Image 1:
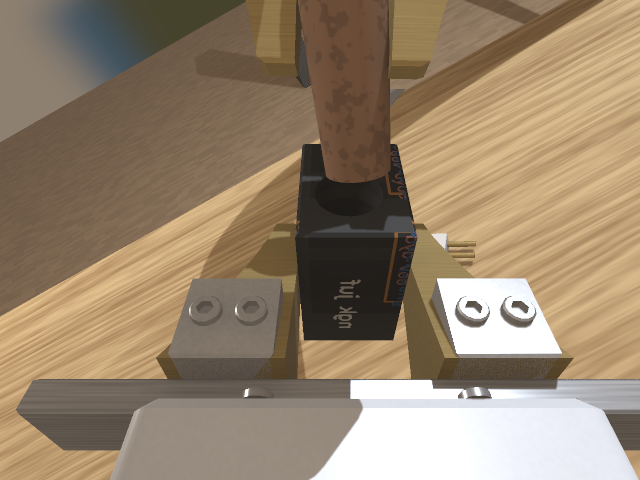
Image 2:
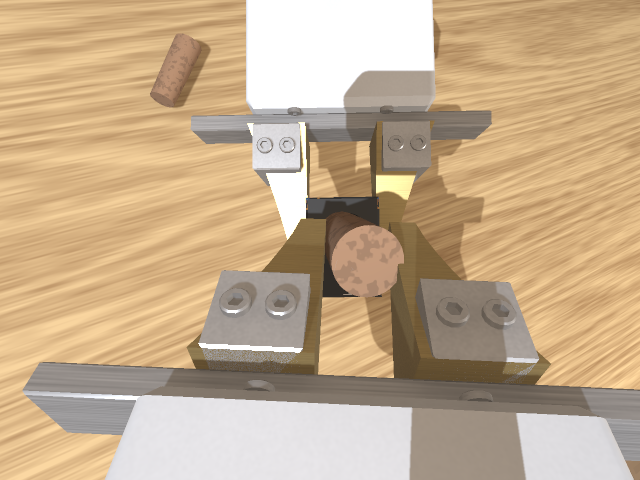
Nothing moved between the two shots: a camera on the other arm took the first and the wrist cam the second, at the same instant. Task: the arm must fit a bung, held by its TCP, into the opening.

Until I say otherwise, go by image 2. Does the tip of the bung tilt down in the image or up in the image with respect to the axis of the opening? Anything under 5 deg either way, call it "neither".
up
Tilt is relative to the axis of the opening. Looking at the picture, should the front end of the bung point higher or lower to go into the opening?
lower
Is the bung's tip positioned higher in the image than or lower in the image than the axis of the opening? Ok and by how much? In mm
lower, 0.2 mm
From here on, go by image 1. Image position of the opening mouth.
(348, 192)
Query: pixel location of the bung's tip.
(357, 170)
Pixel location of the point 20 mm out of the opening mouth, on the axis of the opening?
(352, 113)
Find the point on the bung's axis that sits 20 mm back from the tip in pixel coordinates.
(349, 74)
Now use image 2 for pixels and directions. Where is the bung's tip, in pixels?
(341, 233)
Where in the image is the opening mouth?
(346, 235)
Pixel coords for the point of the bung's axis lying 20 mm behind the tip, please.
(351, 244)
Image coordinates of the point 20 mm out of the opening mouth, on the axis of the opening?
(348, 226)
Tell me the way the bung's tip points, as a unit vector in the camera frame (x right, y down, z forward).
[-0.11, -0.17, 0.98]
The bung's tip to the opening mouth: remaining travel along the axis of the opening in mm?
6.3 mm
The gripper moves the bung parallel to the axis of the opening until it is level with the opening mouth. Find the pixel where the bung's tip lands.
(341, 235)
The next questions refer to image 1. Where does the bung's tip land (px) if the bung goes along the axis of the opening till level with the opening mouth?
(356, 192)
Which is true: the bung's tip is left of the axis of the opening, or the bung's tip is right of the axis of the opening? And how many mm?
right, 1.8 mm
